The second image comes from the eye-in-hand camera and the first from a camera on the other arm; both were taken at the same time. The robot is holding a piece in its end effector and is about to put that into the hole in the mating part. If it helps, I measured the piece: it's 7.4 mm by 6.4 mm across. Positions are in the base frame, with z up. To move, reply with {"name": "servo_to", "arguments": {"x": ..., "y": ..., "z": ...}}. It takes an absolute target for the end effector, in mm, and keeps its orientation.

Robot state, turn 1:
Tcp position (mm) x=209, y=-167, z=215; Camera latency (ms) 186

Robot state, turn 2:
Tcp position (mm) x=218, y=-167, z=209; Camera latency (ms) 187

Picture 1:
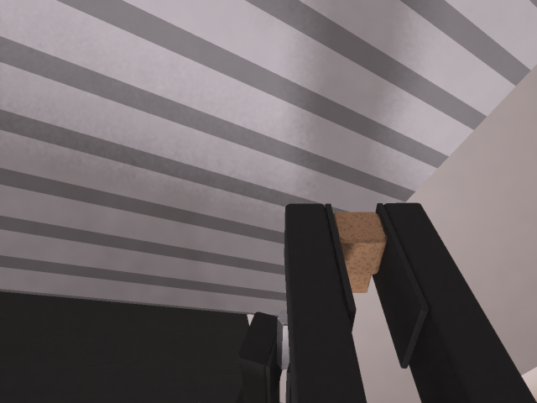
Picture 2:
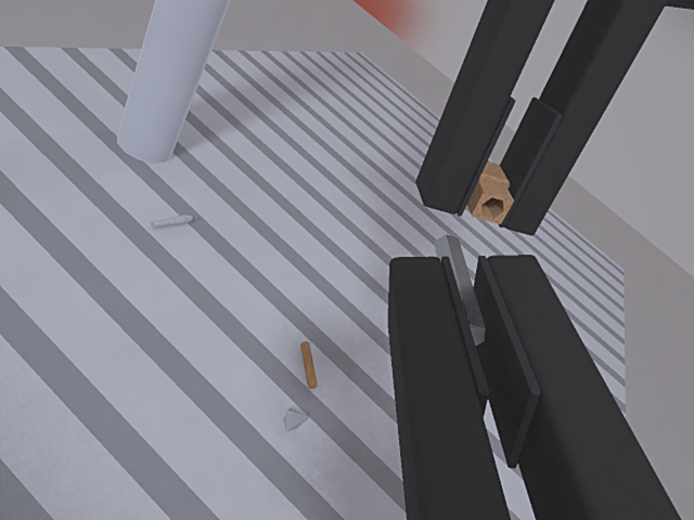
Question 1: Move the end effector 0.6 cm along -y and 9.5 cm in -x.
{"name": "servo_to", "arguments": {"x": 123, "y": -173, "z": 209}}
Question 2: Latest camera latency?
187 ms
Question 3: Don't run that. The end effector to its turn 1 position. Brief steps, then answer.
Now at x=218, y=-167, z=209
Move by x=-9, y=0, z=6
x: 218 - 9 = 209
y: -167 + 0 = -167
z: 209 + 6 = 215
Answer: {"name": "servo_to", "arguments": {"x": 209, "y": -167, "z": 215}}
